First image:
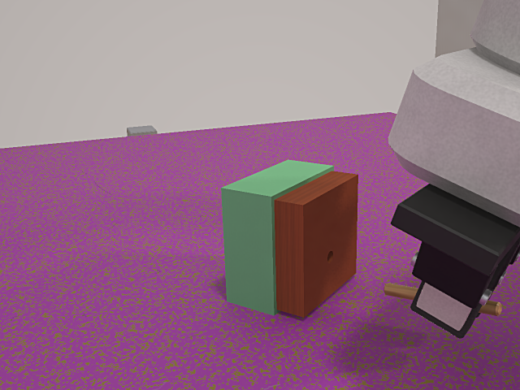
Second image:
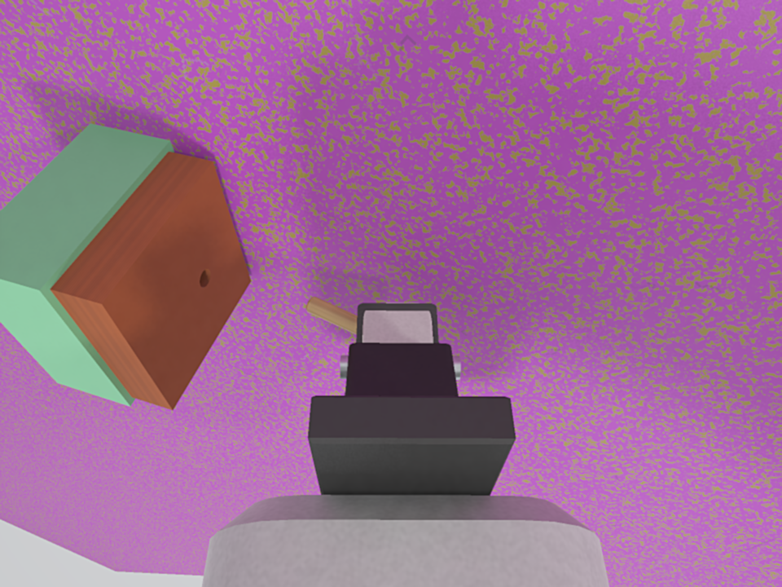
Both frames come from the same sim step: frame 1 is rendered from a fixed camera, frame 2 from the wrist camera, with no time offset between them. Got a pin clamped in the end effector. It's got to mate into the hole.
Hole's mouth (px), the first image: (330, 257)
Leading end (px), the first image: (386, 288)
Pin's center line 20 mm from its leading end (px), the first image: (439, 298)
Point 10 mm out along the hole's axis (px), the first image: (354, 262)
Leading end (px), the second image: (309, 303)
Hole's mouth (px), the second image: (205, 278)
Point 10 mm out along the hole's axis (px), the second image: (241, 287)
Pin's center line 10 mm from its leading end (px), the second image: (344, 319)
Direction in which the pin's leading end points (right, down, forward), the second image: [-0.90, -0.40, 0.18]
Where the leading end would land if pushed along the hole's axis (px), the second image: (219, 279)
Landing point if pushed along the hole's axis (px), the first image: (323, 273)

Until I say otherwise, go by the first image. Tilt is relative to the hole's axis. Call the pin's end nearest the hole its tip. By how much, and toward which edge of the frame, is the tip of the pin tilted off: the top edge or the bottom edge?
3° toward the bottom edge

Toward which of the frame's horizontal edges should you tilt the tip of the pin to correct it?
Toward the top edge

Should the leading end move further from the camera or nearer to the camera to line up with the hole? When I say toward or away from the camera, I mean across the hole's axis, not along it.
Further

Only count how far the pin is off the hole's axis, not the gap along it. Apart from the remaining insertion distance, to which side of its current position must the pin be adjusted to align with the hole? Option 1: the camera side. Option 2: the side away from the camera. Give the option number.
2

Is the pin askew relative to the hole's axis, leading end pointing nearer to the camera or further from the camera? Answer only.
Further

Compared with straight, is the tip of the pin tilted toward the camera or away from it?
The tip is tilted 9° away from the camera.
